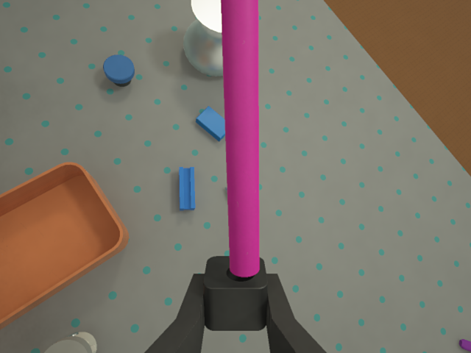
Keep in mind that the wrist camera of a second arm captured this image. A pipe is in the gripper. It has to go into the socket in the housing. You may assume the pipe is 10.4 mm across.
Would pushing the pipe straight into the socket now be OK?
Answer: Not yet. Move the pipe 1 mm left and 6 mm farther from the camera. Then push it straight in.
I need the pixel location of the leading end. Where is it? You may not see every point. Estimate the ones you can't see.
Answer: (244, 268)
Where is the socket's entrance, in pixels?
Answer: (240, 272)
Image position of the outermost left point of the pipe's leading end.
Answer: (229, 268)
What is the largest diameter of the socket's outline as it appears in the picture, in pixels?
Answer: 29
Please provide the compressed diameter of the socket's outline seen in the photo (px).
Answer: 17
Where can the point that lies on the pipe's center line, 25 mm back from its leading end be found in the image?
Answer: (243, 201)
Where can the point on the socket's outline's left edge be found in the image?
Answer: (226, 272)
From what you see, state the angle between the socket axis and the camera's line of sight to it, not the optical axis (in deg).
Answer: 55.9
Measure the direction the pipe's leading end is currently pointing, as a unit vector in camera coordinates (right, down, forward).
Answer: [0.03, 0.96, 0.27]
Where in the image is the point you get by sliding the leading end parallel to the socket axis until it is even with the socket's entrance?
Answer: (244, 282)
